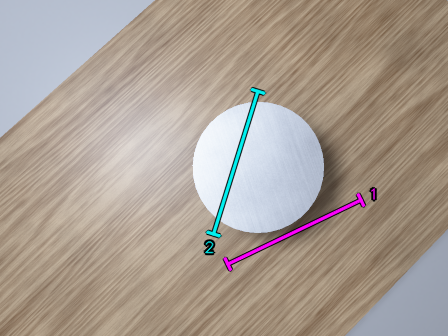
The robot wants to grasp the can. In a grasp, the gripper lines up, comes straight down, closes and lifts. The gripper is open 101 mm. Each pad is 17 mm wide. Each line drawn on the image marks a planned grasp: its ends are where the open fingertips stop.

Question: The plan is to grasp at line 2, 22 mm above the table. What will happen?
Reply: It's held firmly, and lifts cleanly.
